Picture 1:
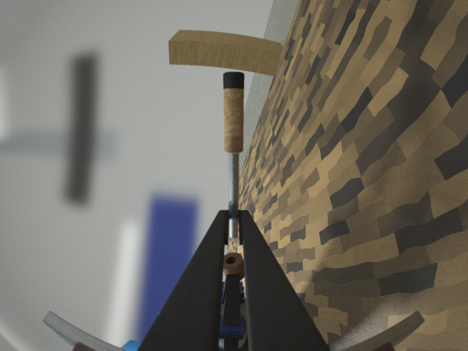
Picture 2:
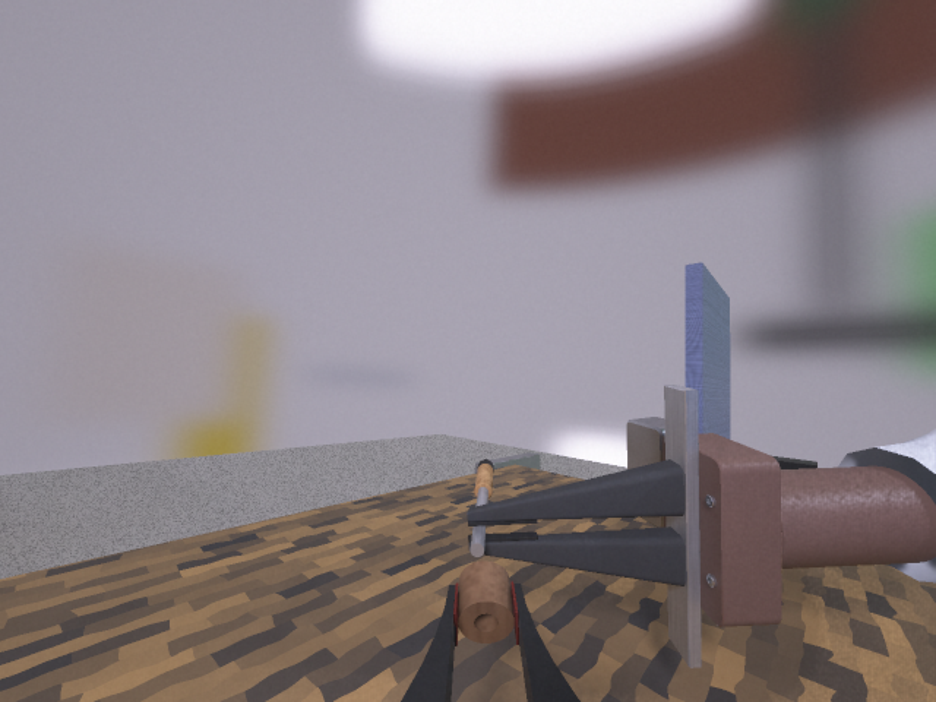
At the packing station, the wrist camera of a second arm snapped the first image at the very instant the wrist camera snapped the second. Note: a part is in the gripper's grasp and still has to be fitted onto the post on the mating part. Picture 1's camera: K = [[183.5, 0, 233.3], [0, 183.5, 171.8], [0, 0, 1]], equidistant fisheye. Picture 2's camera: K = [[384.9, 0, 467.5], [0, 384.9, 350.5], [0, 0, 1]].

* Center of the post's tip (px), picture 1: (233, 235)
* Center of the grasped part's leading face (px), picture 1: (230, 260)
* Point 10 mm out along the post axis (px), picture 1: (233, 245)
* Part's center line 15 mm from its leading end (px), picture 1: (235, 272)
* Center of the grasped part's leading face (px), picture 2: (484, 580)
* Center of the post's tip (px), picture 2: (477, 550)
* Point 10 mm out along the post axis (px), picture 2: (475, 564)
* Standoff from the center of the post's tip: 22.8 mm
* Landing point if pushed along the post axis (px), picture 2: (486, 545)
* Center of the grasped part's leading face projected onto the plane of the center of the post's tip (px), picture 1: (230, 239)
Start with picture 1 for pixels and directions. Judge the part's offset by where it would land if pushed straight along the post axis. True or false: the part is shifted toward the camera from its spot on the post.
True
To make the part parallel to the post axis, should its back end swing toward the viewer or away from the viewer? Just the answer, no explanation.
Away
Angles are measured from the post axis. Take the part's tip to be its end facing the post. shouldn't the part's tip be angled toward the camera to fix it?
yes
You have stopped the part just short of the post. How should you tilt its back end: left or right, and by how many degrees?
Left, 15°
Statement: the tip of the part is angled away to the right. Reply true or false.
false
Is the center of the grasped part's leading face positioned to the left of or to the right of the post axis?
Left
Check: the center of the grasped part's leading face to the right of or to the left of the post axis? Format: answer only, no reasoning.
Left
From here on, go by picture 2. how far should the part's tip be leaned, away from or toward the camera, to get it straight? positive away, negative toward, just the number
+14°
